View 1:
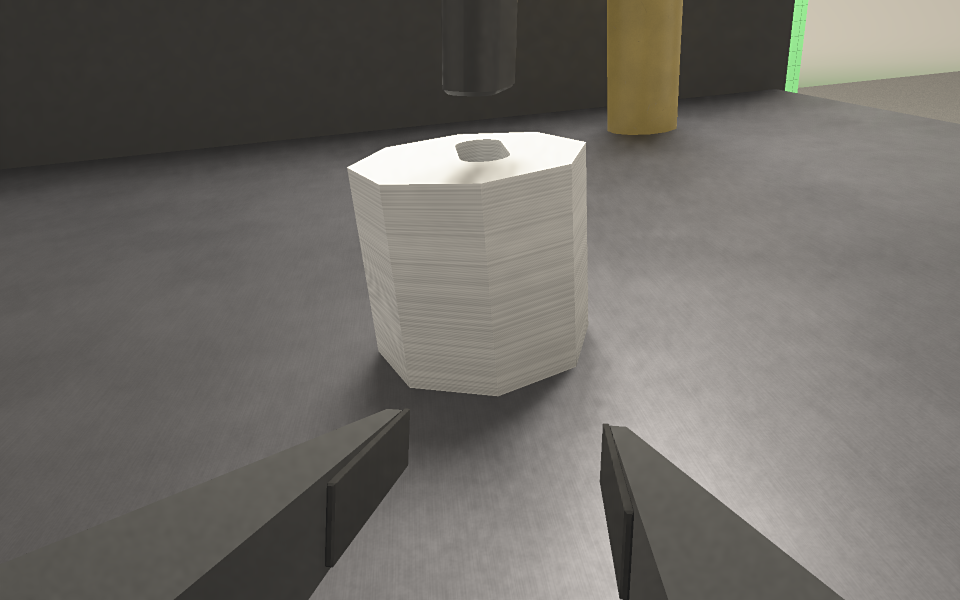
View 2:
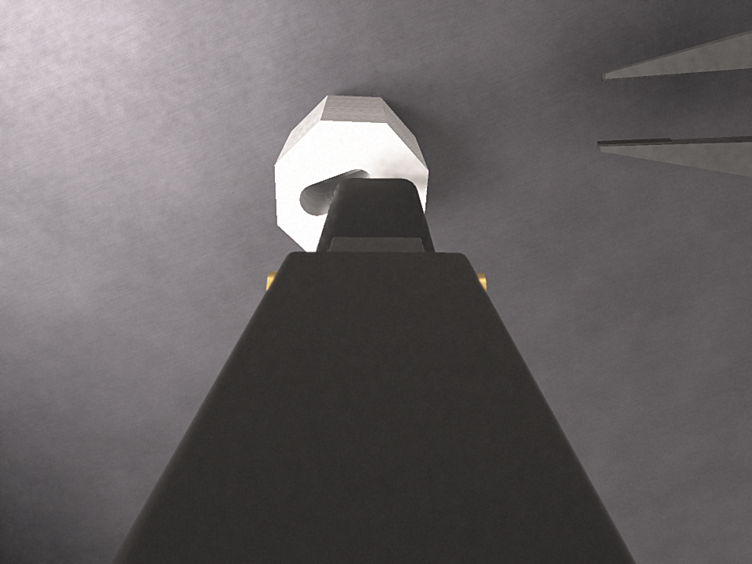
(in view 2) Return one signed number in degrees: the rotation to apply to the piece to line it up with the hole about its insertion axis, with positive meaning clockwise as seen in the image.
-20
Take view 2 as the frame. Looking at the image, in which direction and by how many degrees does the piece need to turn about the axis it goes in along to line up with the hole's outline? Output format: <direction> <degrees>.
counterclockwise 20
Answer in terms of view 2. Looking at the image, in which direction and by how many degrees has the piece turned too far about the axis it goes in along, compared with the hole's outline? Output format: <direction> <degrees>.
clockwise 20
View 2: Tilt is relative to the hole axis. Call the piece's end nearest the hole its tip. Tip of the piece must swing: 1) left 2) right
1
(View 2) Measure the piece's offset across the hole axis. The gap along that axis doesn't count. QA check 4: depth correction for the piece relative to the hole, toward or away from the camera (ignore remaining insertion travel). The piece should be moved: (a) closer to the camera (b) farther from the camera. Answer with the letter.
b
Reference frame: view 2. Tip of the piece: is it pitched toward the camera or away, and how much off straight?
Away, 5°
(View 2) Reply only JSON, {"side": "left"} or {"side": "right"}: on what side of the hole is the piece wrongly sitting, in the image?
{"side": "right"}
